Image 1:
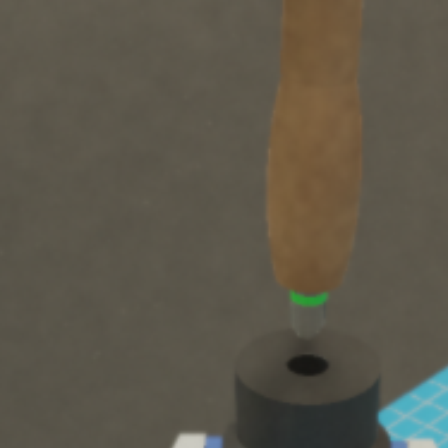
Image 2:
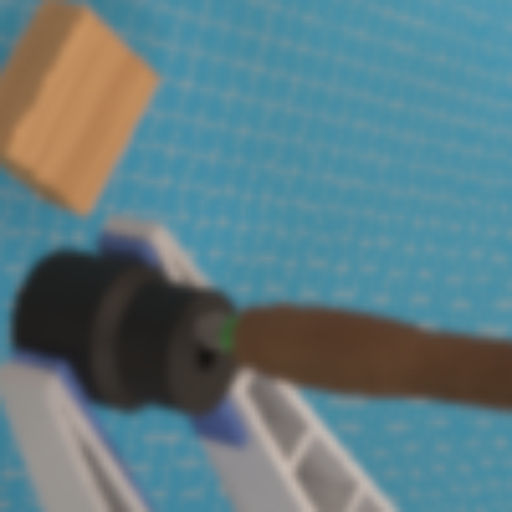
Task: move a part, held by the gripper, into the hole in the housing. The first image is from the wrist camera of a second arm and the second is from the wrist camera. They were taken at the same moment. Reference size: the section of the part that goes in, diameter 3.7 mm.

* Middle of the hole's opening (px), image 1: (308, 364)
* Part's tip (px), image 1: (306, 333)
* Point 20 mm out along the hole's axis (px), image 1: (311, 185)
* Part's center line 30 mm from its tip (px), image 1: (319, 59)
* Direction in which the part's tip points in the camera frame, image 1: [-0.04, 0.89, 0.45]
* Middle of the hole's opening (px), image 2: (207, 353)
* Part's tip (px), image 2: (198, 328)
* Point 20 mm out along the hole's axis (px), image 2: (359, 383)
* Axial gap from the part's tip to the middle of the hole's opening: 0.0009 m
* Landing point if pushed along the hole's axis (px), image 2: (192, 327)
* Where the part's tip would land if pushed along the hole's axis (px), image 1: (306, 341)
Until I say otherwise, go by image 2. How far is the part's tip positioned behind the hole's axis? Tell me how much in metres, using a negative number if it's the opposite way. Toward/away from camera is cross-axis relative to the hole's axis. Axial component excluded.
-0.0038
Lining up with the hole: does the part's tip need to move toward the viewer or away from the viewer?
Away
